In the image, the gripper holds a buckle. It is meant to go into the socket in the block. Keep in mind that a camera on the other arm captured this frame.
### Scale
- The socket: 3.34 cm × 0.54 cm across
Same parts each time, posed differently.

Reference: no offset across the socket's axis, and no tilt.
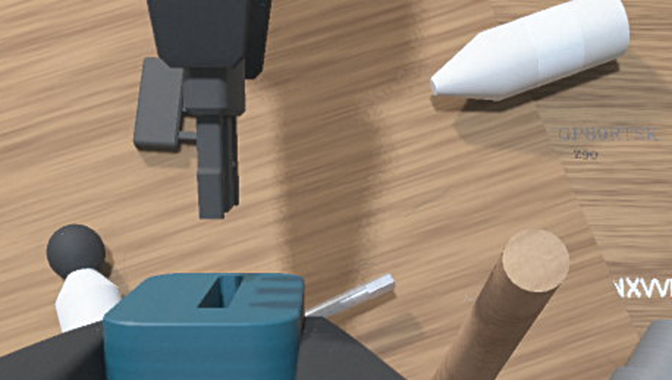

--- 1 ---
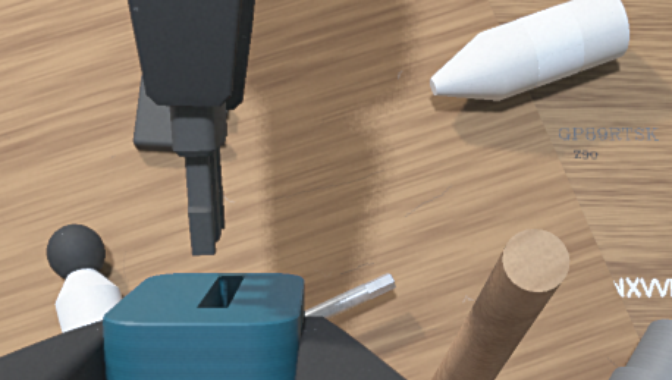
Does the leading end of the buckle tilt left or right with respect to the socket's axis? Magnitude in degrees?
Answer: right, 2°
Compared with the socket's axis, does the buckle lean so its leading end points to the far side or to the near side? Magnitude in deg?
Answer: far side, 3°
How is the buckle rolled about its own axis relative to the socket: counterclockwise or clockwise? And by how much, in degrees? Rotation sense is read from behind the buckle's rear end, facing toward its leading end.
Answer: counterclockwise, 3°
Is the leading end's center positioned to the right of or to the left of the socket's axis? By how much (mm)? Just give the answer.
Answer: left, 2.1 mm
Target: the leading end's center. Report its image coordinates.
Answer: (209, 240)

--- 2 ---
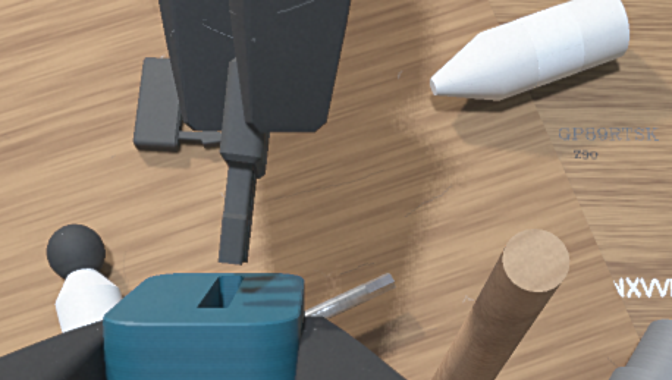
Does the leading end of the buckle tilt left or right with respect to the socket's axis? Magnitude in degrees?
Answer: left, 8°
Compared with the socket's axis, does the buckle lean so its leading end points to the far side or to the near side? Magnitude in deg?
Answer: near side, 7°
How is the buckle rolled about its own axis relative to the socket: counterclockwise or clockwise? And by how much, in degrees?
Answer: counterclockwise, 2°
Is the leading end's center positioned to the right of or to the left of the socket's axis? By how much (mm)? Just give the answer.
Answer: right, 2.1 mm
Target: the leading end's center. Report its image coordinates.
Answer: (233, 262)
